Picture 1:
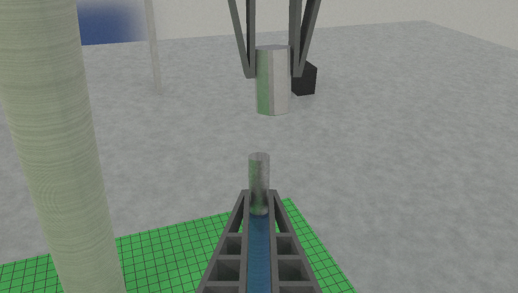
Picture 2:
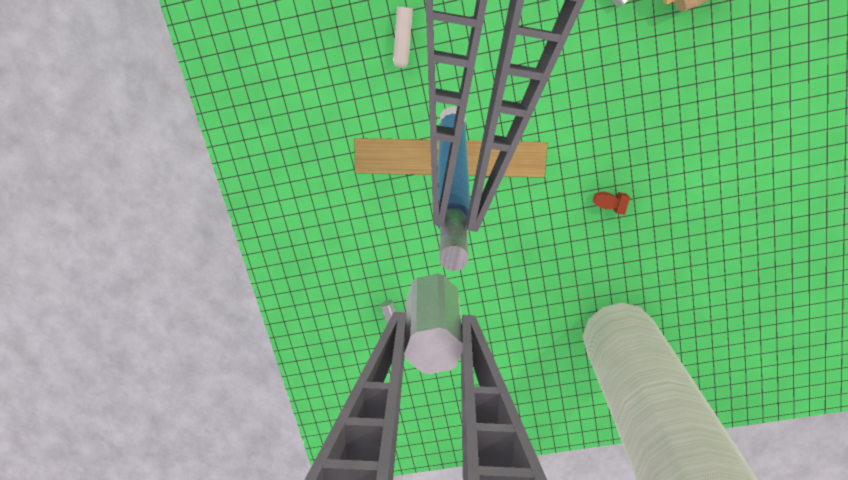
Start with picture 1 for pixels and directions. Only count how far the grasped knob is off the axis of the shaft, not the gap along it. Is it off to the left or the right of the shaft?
right

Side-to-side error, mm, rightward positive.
5.7 mm

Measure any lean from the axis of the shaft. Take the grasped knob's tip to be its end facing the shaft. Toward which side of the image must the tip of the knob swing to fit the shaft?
Left

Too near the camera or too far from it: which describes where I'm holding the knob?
Too far from it.

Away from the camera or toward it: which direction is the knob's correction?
Toward the camera.

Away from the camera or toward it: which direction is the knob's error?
Away from the camera.
